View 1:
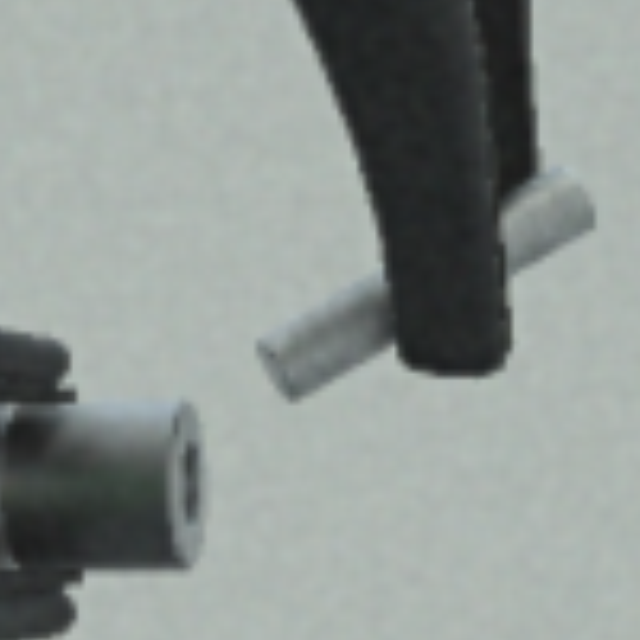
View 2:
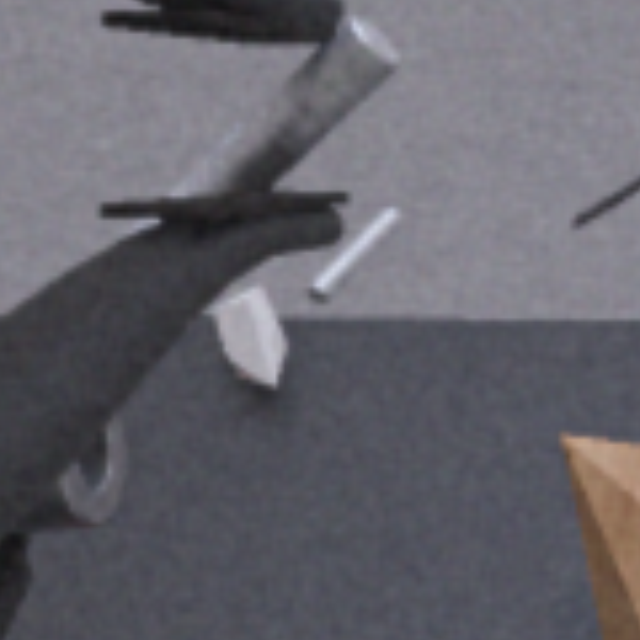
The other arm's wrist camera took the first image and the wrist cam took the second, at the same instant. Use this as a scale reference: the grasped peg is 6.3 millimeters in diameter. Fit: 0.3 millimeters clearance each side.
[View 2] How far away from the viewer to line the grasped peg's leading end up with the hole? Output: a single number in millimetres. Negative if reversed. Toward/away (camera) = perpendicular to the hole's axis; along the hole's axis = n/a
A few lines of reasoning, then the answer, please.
View 2: tip at [149, 259], hole at [95, 450]
View 1: tip at [273, 373], hole at [191, 485]
Let g be the gap along the axis, d the offset away from view 2's camera, and s the offset downward in view 2
s ≈ -16.7 mm
In view 2 it looks 6.0 mm out along the axis: 0.9 g + 0.43 d + 0.02 s = 6.0
In view 1 it looks -9.2 mm across the axis (down is positive): 0.62 d + 0.78 s = -9.2
Solving: g = 4.1 mm, d = 6.2 mm
Answer: -6.2
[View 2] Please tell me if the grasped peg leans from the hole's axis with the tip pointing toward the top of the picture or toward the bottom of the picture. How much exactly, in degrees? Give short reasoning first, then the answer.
Tip at [149, 259]
30 mm back along its center line: [375, 42]
If it were straight, that would be at [457, 222]
The difference has a component of 187.7 px toward the top of the picture
At about 11.09 px/mm, that's 187.7 / 11.09 = 16.9 mm
Its tail end leans asin(16.9 / 30) = 34° that way, so its tip points toward the bottom of the picture
Answer: Down, 34°
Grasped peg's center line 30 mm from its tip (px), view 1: [574, 197]
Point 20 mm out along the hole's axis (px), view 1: [451, 479]
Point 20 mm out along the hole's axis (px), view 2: [304, 431]
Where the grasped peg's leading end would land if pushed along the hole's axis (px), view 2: [109, 264]
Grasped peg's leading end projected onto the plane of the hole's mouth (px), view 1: [225, 374]
